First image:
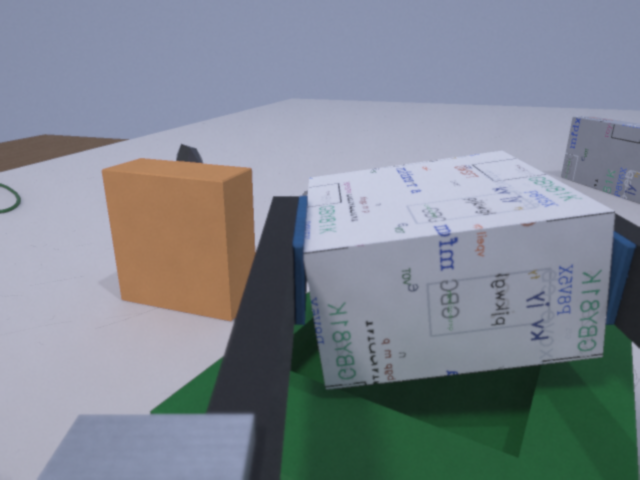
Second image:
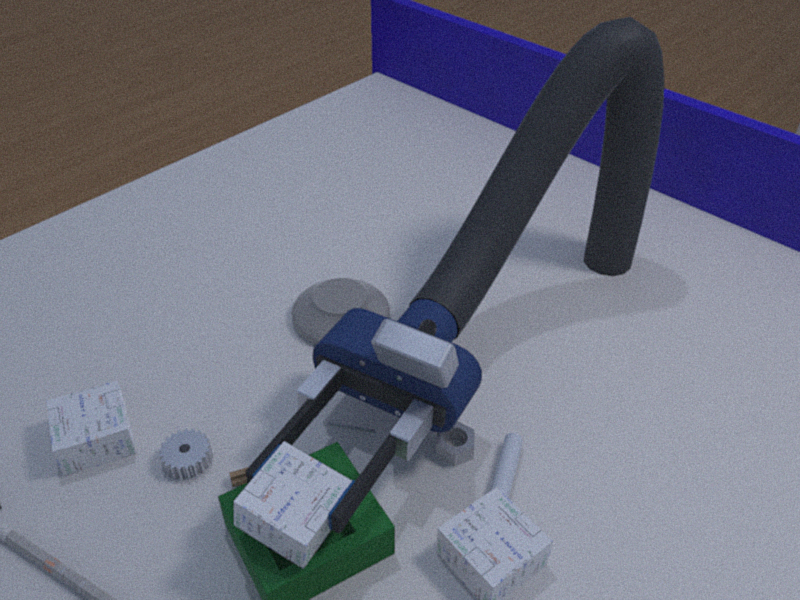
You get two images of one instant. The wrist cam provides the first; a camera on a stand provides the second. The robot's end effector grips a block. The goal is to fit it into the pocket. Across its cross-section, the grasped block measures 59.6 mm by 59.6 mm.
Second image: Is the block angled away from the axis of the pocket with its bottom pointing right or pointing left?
left
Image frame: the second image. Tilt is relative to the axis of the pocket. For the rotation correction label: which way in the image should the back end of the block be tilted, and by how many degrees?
Left, 7°
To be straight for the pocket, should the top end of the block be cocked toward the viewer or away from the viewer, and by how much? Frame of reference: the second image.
Away from the viewer, 6°
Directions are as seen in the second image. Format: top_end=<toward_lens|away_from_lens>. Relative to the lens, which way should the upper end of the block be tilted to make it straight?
top_end=away_from_lens
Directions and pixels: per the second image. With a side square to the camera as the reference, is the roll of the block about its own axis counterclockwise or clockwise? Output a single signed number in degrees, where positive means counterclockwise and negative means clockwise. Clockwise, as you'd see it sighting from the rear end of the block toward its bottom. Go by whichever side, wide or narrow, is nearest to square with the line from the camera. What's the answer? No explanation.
-30
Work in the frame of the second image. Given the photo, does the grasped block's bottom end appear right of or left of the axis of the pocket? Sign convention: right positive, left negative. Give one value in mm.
-5
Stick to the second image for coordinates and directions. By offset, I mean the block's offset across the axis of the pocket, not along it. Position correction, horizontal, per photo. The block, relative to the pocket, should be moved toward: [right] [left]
Right
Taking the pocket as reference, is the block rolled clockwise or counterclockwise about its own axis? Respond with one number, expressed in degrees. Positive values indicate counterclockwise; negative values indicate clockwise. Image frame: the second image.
30
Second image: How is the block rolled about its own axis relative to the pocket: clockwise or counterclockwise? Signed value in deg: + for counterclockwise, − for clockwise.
30
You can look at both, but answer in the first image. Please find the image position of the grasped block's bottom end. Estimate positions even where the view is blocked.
(432,305)
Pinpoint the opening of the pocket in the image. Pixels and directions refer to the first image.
(419,337)
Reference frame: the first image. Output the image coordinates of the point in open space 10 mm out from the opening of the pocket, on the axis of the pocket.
(422,305)
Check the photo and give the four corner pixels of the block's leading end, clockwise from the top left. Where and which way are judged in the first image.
(323,272), (502,249), (602,356), (326,389)
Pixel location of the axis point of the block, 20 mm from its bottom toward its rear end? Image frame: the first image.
(427,238)
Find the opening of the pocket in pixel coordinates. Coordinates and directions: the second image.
(300,518)
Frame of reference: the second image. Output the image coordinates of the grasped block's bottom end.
(292,514)
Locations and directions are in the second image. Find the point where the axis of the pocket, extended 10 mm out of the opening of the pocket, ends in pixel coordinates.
(299,511)
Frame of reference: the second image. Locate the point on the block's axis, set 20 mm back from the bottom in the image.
(293,500)
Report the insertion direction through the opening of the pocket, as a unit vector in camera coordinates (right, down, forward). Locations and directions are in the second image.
[0.00, 0.75, 0.66]
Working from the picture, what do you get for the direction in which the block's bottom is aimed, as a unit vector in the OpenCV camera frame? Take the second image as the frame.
[-0.14, 0.69, 0.71]
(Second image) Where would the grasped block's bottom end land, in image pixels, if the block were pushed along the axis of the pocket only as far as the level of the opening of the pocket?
(293,520)
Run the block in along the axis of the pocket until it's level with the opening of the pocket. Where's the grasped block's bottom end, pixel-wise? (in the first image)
(429,330)
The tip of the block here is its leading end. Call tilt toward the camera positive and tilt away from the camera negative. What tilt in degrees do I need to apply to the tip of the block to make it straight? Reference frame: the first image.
+3°
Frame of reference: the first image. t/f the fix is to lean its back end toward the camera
false
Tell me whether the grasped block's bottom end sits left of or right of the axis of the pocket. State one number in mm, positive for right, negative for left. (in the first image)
2
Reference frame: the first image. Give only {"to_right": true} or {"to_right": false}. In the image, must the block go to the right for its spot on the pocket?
{"to_right": false}
